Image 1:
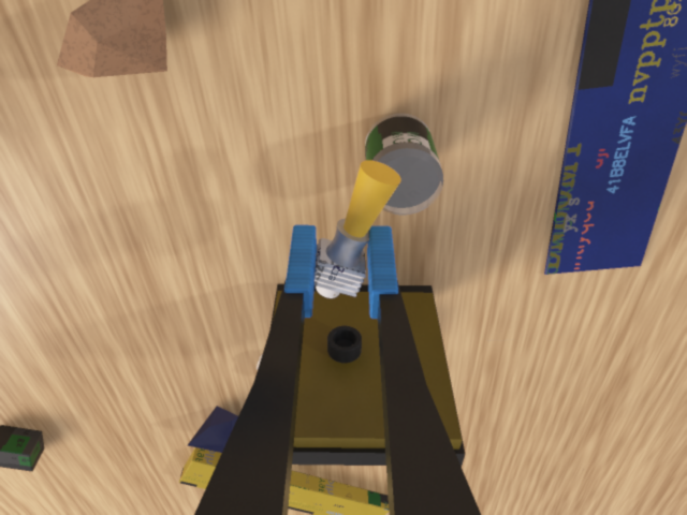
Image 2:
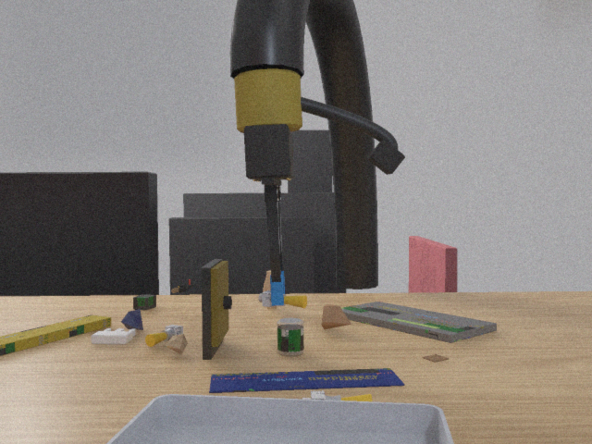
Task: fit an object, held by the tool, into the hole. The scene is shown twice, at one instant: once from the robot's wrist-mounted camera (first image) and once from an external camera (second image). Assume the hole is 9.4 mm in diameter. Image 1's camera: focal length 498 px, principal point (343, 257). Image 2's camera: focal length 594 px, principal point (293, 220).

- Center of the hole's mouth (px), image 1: (344, 337)
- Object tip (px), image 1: (327, 289)
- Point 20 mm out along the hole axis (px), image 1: (345, 301)
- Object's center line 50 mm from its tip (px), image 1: (380, 173)
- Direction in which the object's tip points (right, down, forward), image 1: [-0.34, 0.75, 0.57]
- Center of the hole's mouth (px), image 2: (231, 302)
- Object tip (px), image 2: (260, 297)
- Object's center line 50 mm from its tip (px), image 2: (304, 301)
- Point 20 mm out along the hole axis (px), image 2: (250, 302)
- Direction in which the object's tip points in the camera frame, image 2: [-0.93, -0.03, 0.37]
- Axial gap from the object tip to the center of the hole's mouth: 29.8 mm
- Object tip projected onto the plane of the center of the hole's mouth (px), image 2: (232, 297)
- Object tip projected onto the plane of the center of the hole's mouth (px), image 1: (328, 344)

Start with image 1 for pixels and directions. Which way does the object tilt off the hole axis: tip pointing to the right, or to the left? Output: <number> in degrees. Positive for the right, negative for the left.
-19

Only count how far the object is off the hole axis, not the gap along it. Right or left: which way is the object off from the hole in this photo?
It's off to the left.

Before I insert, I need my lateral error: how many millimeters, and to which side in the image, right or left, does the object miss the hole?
6.7 mm, left

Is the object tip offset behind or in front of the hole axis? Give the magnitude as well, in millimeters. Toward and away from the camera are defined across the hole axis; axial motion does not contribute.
In front, 3.9 mm

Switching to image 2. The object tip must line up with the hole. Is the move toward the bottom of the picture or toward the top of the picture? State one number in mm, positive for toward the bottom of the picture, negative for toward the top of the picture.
5.1

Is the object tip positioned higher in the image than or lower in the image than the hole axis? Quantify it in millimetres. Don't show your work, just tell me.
Higher, 5.1 mm
